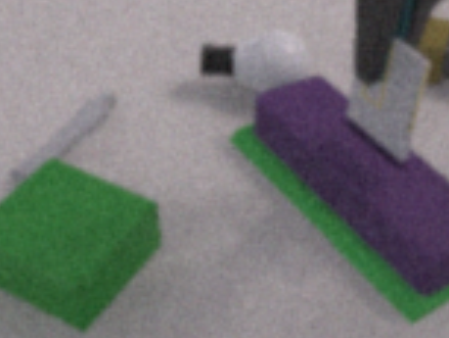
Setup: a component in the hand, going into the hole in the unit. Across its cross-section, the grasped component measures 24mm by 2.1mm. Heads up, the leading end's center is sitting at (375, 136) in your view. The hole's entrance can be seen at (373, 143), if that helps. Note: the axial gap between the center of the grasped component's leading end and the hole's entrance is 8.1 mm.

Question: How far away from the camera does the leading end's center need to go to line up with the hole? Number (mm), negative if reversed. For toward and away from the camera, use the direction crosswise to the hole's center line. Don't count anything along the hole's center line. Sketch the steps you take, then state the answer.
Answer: Leading end at (375, 136), hole at (373, 143)
Gap along the axis ≈ 8.1 mm
Pushed straight in, it lands at (371, 158)
Its miss has a component of 15.0 px closer to the camera
Scale that way ≈ 2.08 px/mm
Offset = 15.0 / 2.08 = 7.2 mm
So: 7.2

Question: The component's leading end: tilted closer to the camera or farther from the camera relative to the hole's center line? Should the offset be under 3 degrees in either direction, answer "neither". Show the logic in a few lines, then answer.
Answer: Leading end at (375, 136)
30 mm back along its center line: (395, 46)
If it were straight, that would be at (394, 46)
The difference has a component of 0.4 px closer to the camera
At about 1.93 px/mm, that's 0.4 / 1.93 = 0.2 mm
Its back end leans asin(0.2 / 30) = 0° that way
So: neither

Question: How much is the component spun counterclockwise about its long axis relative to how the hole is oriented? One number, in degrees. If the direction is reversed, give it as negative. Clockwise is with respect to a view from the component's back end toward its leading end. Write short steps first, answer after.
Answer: Across its leading end, its midline runs from (349, 113) to (404, 160)
Matched to the hole, that would run from (349, 113) to (404, 160)
So it's rolled about 0°
So: 0

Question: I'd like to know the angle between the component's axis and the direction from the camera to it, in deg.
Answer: 53

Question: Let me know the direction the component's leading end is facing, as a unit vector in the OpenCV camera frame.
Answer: [-0.11, 0.80, 0.59]

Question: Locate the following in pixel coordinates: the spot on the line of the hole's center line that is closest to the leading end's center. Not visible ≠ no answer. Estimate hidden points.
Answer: (378, 121)
